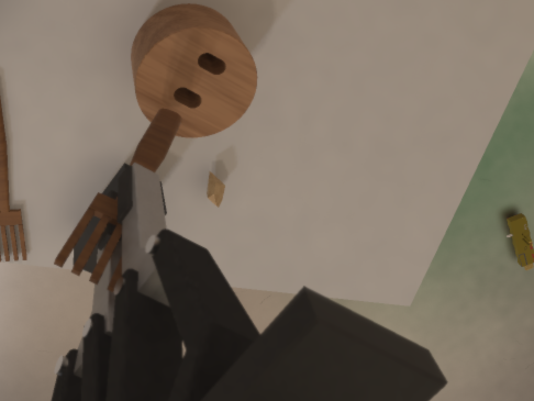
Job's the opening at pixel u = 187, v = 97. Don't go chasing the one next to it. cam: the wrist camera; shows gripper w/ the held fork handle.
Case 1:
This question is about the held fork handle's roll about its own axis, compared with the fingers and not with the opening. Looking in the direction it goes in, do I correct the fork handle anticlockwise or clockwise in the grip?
clockwise

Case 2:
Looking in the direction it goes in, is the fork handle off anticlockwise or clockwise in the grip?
anticlockwise

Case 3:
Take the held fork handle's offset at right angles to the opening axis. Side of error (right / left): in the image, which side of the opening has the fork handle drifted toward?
Left

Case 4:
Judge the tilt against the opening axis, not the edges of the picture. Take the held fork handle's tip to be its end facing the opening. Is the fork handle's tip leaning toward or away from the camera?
It's leaning away from the camera.

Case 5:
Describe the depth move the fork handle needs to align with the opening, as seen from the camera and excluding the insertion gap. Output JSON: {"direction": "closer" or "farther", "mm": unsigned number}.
{"direction": "closer", "mm": 3.4}

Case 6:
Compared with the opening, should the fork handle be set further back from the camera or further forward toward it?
Further forward

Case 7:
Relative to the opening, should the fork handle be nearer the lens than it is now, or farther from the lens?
Nearer

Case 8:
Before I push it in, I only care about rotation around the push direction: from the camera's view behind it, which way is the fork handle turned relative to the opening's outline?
Counterclockwise

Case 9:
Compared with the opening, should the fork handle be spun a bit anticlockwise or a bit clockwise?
clockwise

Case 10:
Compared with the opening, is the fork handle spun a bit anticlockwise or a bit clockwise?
anticlockwise

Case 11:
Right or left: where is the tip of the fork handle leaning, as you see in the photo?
right

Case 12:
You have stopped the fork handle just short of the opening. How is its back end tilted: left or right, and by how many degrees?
Left, 14.7°
